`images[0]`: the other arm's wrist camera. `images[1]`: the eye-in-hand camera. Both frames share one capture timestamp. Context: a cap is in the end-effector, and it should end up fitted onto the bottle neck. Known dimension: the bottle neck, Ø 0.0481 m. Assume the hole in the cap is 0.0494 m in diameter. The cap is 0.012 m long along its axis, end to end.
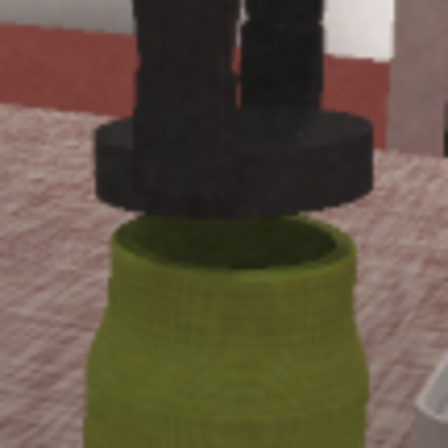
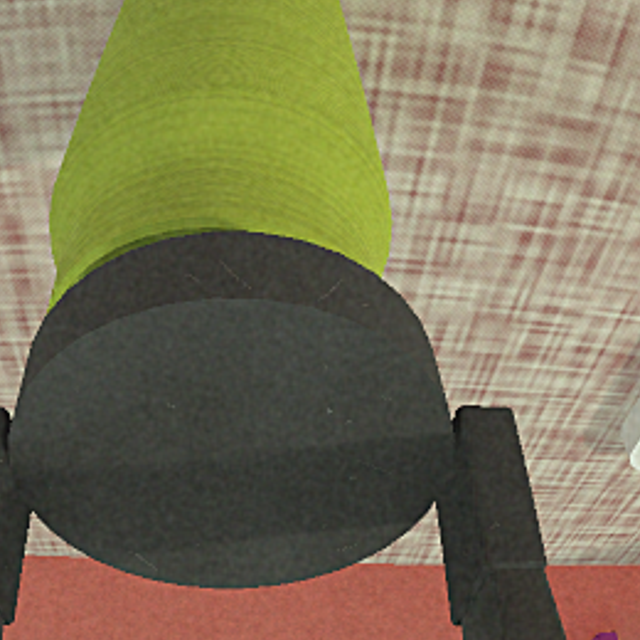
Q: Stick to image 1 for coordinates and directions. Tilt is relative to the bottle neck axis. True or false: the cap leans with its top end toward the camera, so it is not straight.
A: False
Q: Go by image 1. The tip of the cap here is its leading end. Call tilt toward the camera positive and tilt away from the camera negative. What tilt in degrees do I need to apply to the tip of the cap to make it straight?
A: -3°
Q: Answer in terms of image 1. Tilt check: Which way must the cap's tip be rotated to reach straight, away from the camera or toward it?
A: The tip must be rotated 3° away from the camera.
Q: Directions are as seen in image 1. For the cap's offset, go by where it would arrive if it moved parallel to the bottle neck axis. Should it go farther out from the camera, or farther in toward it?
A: Farther in toward the camera, 3 mm.
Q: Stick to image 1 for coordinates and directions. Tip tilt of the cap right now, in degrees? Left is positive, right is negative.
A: -4°
